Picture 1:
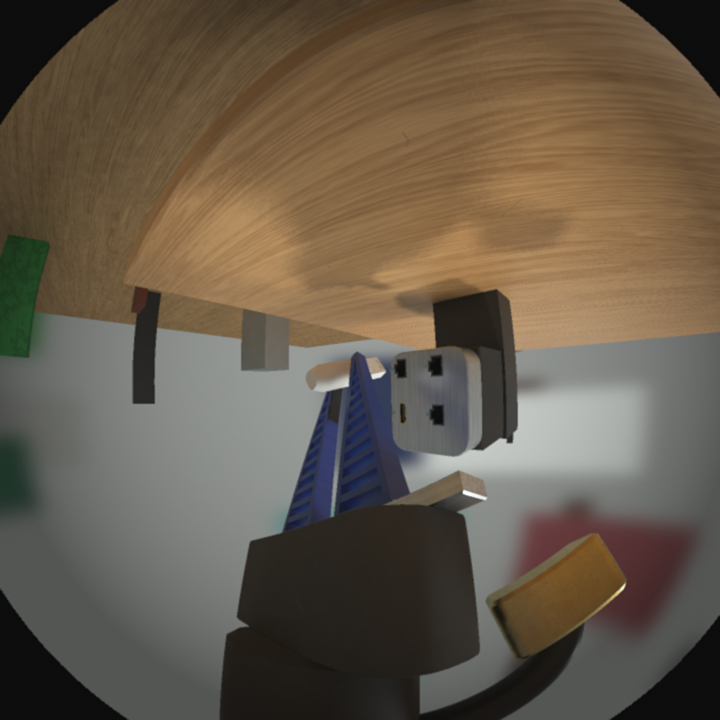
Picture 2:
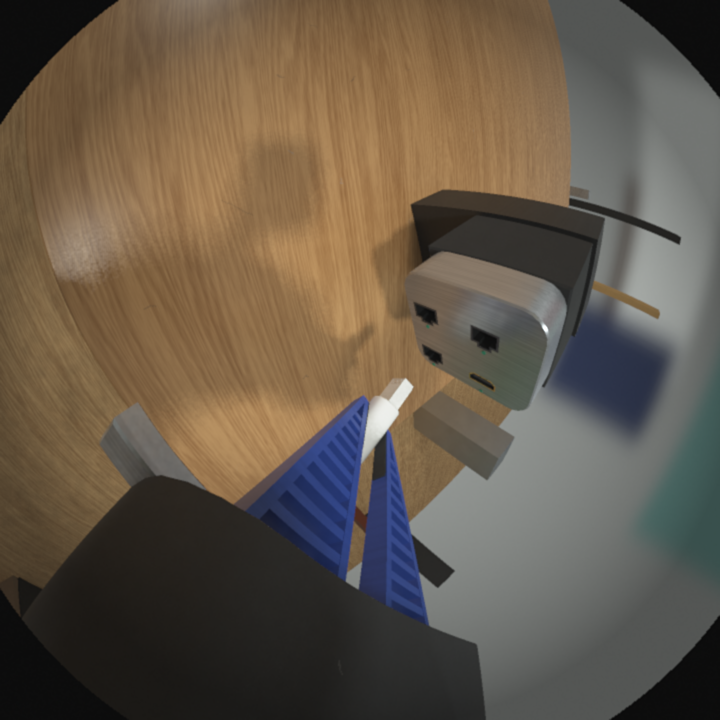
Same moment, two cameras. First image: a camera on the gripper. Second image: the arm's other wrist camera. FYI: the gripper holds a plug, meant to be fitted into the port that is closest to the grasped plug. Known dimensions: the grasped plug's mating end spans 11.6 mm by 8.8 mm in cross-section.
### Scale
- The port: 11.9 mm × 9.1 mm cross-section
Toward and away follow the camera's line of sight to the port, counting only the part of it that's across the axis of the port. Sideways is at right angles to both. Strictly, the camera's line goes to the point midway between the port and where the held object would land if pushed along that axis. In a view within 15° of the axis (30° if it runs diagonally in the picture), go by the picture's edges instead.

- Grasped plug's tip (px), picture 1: [379, 367]
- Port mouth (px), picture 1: [401, 368]
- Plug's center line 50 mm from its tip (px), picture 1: [313, 379]
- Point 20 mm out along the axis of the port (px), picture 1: [383, 368]
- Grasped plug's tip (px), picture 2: [403, 382]
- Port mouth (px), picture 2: [432, 354]
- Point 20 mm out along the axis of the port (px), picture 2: [408, 378]
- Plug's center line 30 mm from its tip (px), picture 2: [368, 428]
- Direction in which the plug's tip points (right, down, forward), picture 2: [0.59, -0.71, 0.38]
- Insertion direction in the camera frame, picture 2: [0.71, -0.62, 0.32]
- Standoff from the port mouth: 23.6 mm
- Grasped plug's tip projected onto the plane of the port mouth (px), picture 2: [431, 354]
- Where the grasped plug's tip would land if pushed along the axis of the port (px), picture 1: [401, 367]
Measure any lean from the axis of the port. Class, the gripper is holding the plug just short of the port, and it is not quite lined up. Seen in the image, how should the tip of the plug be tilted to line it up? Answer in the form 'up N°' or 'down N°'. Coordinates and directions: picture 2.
down 9°
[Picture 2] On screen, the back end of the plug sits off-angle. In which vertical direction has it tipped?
Down
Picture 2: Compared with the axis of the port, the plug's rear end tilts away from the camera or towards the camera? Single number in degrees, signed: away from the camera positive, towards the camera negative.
-3
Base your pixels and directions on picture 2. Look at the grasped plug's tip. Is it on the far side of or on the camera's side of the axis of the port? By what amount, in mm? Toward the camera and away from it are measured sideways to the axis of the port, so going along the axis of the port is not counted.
Far side, 0.6 mm
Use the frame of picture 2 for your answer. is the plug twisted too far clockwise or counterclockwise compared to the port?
counterclockwise
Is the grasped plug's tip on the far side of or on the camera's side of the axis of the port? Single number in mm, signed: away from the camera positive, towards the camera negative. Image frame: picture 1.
0.3
